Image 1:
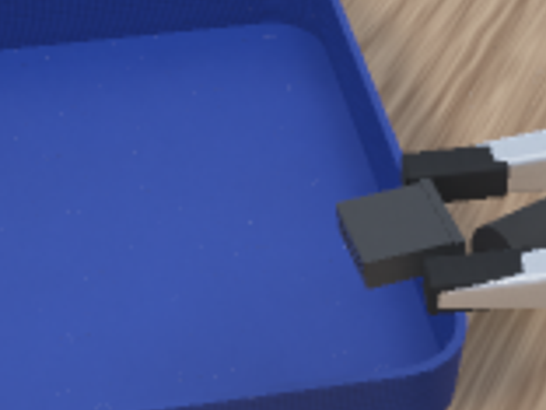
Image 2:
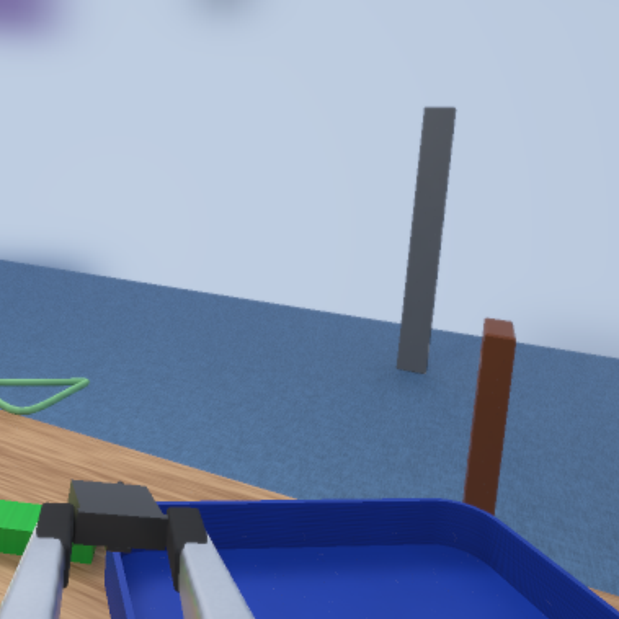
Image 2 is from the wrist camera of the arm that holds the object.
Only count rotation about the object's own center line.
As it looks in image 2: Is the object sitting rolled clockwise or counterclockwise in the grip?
Clockwise

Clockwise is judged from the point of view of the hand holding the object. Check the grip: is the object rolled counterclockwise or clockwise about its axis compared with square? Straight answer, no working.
Clockwise
